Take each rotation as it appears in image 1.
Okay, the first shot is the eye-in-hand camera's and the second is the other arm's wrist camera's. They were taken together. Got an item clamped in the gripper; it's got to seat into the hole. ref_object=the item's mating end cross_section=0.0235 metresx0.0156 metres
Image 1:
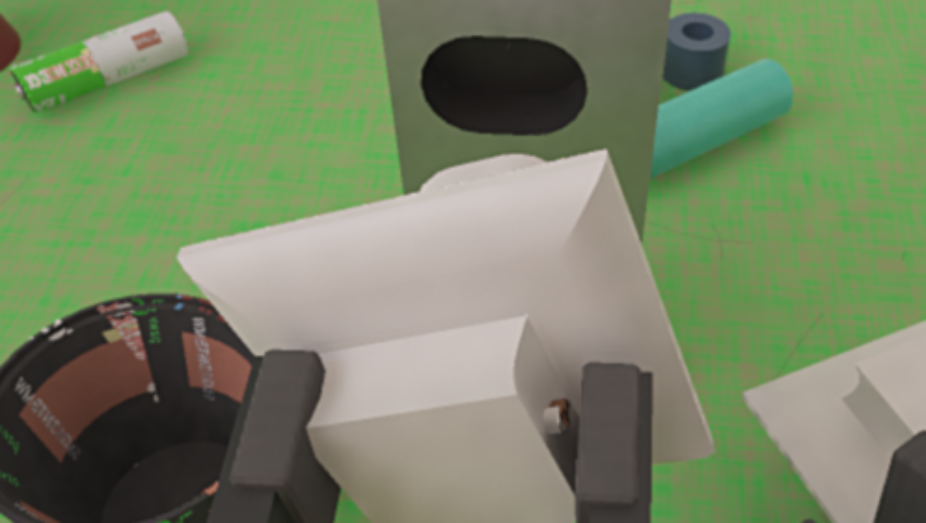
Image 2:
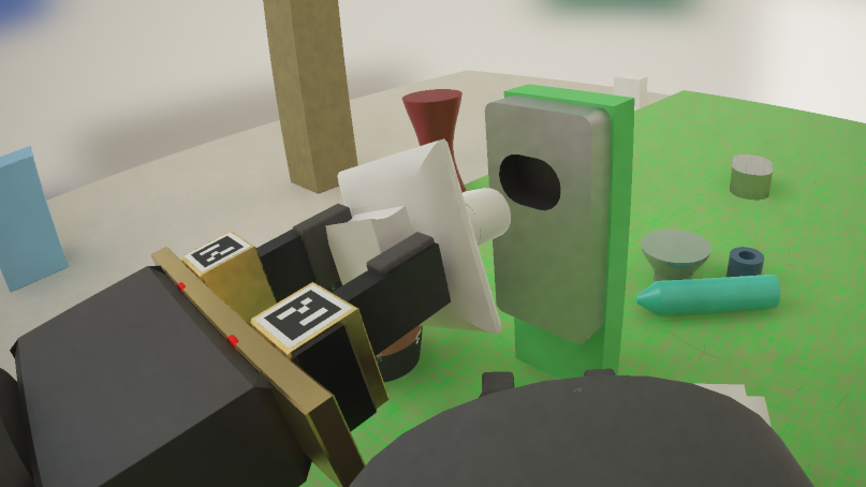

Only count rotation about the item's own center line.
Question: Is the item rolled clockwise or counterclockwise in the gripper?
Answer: Counterclockwise
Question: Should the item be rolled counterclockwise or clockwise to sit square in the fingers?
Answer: Clockwise
